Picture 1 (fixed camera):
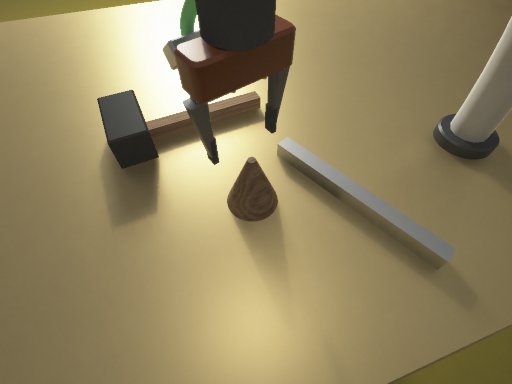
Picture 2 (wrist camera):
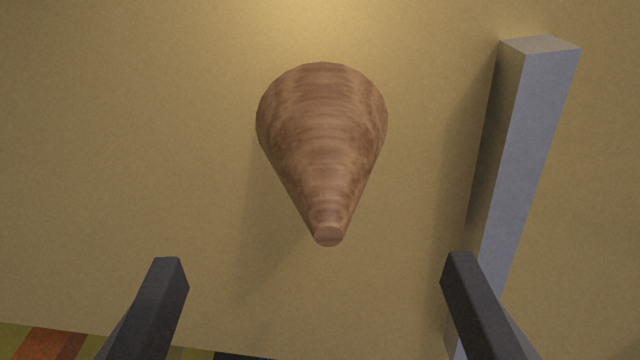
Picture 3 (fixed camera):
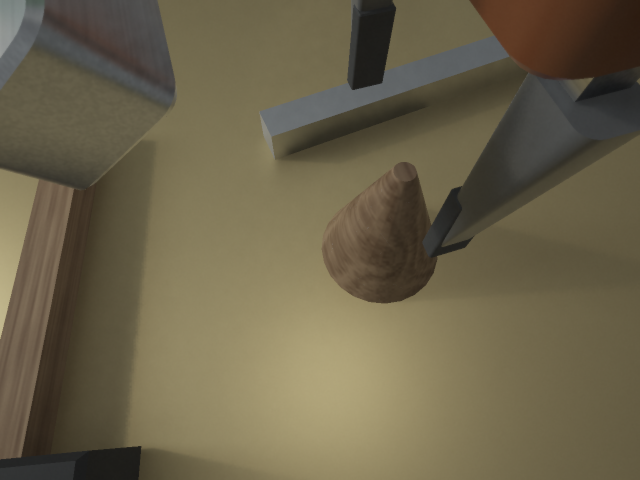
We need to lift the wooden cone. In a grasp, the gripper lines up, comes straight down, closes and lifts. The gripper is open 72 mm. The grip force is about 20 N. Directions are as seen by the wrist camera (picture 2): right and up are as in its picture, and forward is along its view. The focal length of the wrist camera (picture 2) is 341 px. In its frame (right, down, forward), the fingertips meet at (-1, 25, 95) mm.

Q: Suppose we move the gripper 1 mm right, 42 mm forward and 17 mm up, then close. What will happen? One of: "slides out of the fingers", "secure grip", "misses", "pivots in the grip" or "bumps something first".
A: secure grip
